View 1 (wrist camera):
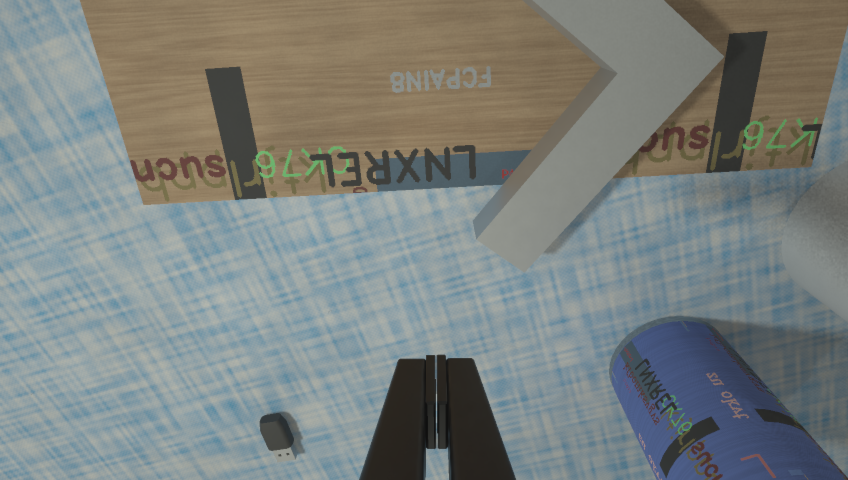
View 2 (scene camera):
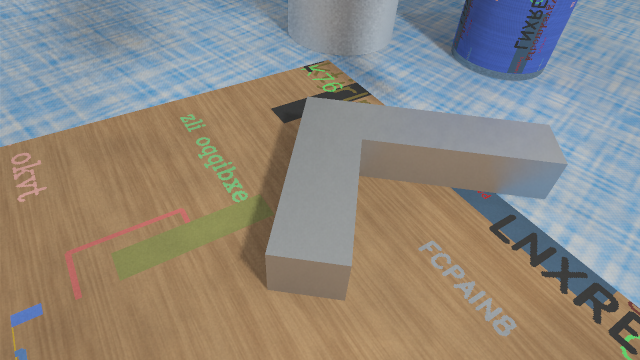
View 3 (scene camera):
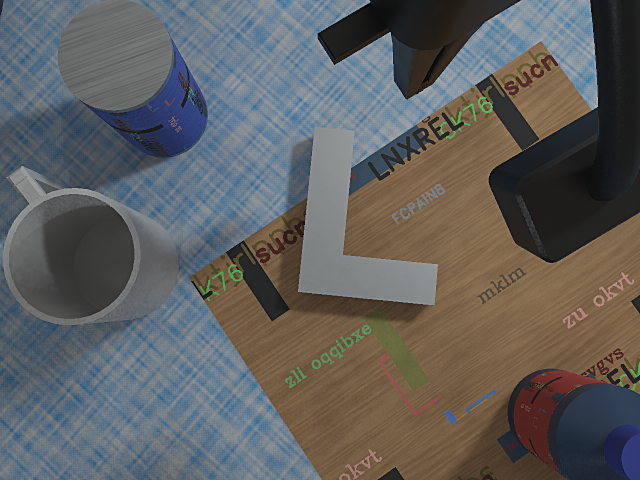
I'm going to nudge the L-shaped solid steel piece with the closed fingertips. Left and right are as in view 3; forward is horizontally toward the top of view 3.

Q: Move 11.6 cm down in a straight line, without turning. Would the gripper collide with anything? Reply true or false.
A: false
